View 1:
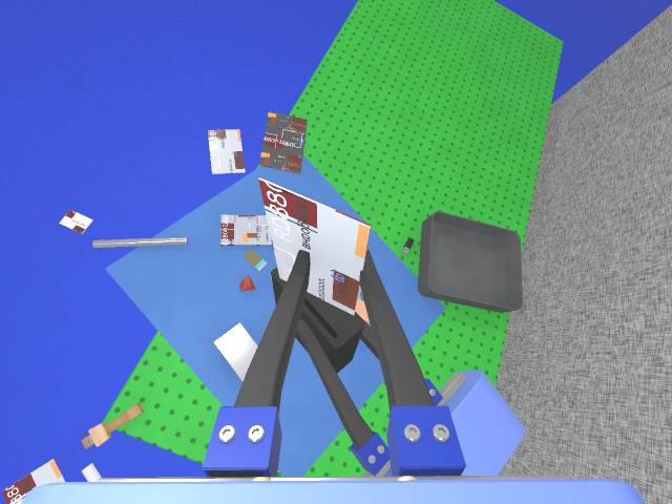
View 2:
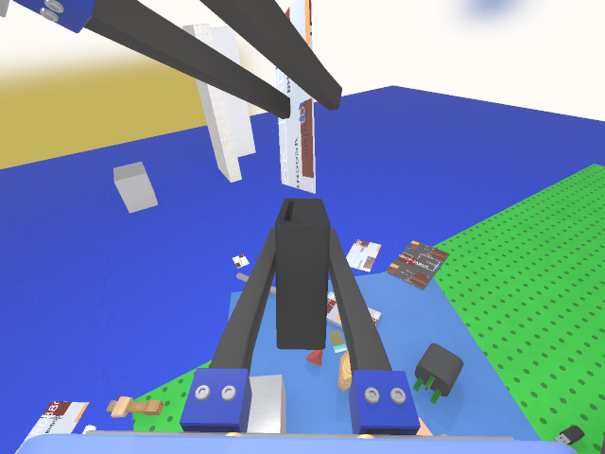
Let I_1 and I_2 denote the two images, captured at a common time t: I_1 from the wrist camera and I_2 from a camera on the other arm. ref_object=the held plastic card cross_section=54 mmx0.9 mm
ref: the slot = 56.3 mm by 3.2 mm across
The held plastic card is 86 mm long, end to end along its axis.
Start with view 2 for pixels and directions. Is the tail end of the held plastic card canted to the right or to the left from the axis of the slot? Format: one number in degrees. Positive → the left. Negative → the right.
3

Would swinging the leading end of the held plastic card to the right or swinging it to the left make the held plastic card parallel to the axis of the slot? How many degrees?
3 deg left

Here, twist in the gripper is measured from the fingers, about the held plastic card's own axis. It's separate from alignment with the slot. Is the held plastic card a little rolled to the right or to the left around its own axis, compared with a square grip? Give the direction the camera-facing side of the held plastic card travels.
Left

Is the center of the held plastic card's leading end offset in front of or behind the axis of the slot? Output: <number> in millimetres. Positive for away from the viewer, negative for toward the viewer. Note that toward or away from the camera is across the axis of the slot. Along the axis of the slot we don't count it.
-3

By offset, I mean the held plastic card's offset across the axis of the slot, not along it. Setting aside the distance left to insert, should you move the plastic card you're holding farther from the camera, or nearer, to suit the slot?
Farther

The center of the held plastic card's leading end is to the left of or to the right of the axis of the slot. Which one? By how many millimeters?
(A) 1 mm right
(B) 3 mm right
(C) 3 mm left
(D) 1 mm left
B

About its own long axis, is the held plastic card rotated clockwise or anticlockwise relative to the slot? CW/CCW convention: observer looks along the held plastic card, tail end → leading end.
Anticlockwise

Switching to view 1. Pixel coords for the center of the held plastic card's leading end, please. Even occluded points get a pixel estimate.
x=316, y=295

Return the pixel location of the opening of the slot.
x=308, y=304

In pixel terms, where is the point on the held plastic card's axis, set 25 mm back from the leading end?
x=315, y=275

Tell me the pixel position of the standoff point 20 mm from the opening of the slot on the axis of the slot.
x=309, y=290

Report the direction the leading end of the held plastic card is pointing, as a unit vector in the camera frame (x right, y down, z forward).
[-0.03, 0.57, 0.82]

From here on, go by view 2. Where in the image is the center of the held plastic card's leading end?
x=296, y=187

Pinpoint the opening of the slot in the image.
x=290, y=209

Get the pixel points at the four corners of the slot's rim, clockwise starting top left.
x=289, y=200, x=294, y=200, x=290, y=220, x=284, y=220

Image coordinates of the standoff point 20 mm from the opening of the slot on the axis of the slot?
x=290, y=173

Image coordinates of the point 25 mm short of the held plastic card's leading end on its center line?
x=294, y=140

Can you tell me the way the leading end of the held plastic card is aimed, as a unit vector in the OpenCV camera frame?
[0.04, 0.97, 0.25]

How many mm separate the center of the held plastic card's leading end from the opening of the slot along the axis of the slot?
13 mm

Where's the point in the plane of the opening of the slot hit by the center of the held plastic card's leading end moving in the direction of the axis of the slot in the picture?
x=296, y=210

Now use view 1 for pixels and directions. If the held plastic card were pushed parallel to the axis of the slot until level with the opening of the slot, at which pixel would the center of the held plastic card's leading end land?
x=315, y=304

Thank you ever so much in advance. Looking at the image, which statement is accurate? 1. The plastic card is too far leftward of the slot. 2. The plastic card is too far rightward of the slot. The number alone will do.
2

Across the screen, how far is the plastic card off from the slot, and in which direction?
4 mm to the right
